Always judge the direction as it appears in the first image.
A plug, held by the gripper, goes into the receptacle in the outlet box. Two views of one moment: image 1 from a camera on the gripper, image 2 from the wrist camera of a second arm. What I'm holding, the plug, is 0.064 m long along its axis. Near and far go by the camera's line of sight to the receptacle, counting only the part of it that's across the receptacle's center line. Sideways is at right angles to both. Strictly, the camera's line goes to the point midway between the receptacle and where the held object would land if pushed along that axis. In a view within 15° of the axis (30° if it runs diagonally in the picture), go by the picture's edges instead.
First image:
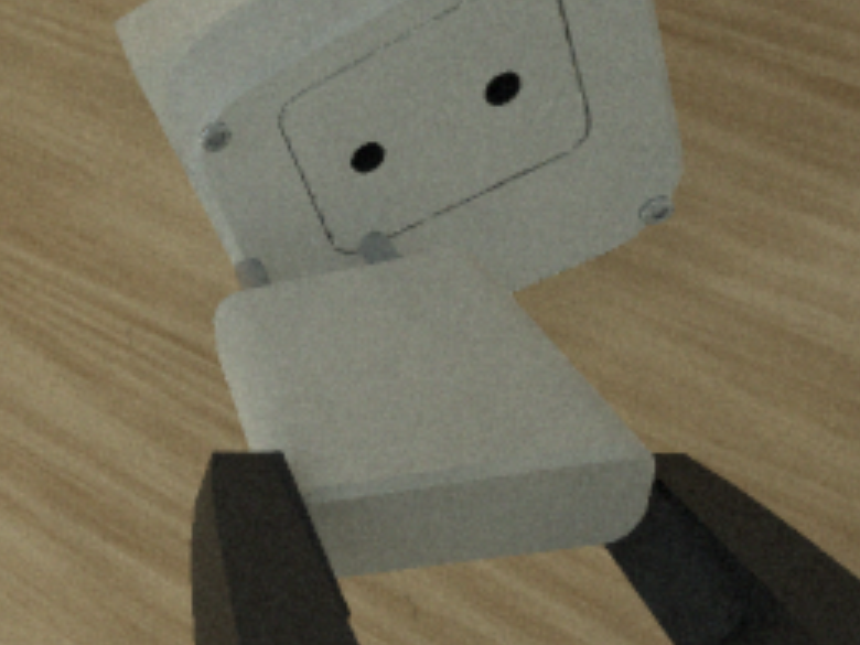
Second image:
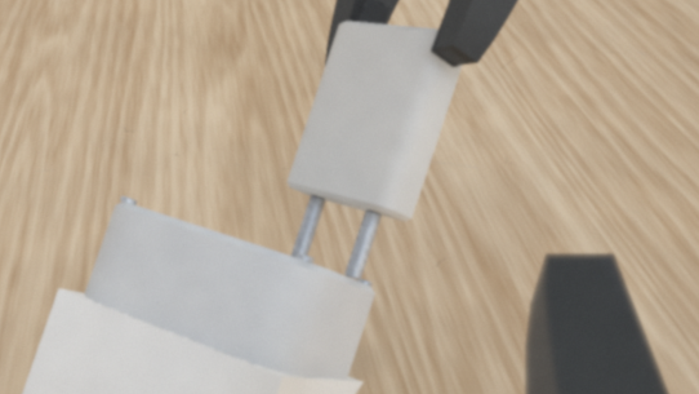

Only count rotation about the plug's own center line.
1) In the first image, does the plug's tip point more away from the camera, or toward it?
Away
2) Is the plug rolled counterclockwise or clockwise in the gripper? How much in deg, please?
Counterclockwise, 17 degrees
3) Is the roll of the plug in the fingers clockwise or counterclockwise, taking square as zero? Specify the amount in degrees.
Counterclockwise, 17 degrees
